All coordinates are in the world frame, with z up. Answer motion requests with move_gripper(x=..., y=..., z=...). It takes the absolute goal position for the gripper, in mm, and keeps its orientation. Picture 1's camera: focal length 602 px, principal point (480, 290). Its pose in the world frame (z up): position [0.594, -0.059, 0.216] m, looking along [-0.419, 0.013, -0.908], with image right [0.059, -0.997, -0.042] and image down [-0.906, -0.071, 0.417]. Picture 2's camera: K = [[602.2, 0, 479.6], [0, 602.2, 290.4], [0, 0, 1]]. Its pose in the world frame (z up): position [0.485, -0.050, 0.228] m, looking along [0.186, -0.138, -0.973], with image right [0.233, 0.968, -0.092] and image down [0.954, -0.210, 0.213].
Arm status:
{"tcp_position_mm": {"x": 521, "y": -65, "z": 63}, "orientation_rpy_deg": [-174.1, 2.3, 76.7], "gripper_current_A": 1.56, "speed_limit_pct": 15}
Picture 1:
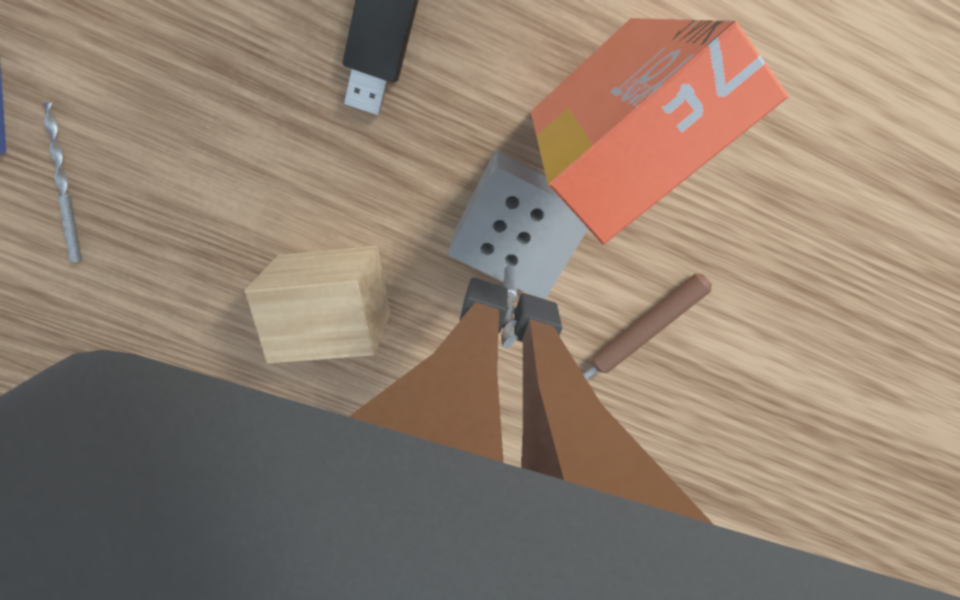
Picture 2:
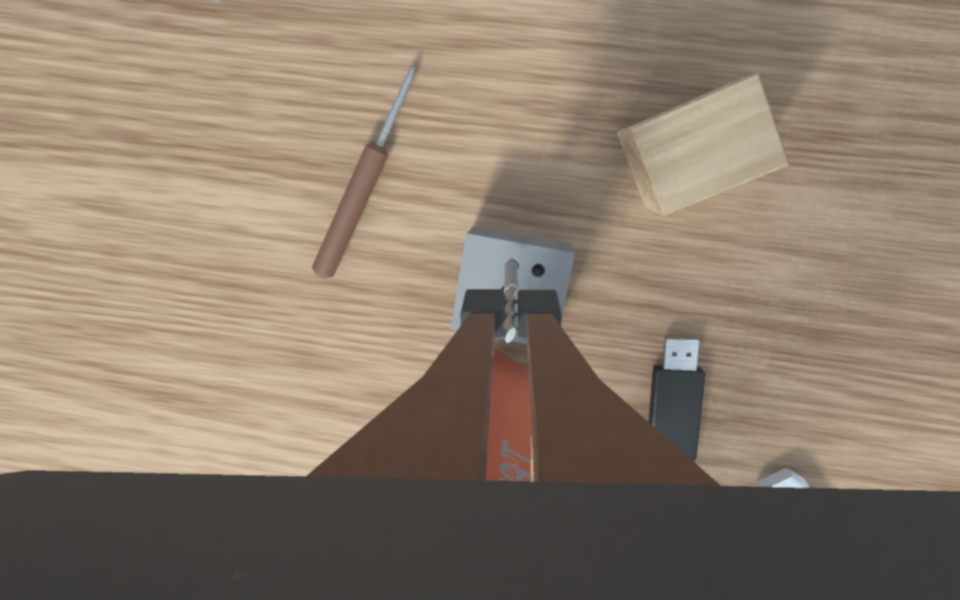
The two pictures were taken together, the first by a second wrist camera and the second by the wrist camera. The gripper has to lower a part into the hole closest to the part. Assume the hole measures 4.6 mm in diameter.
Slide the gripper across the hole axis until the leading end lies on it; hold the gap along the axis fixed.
move_gripper(x=522, y=-65, z=63)
